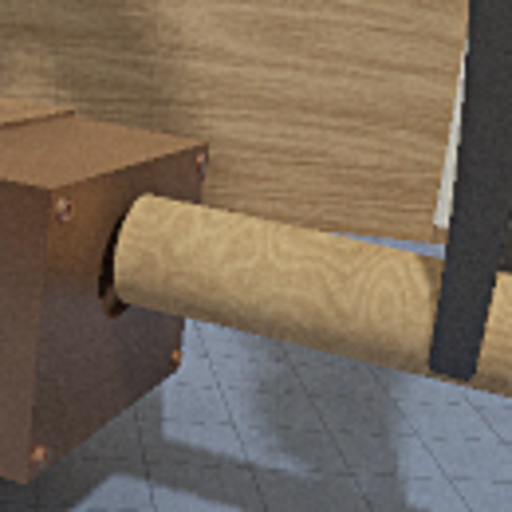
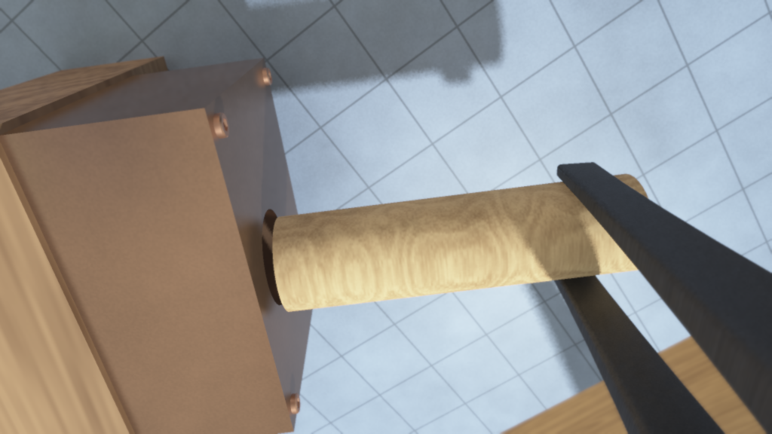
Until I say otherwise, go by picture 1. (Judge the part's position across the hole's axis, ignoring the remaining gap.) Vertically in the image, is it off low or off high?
High
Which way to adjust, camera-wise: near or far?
Far.
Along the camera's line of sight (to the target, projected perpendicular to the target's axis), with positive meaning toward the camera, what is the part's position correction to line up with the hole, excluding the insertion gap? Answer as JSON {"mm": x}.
{"mm": -1.5}
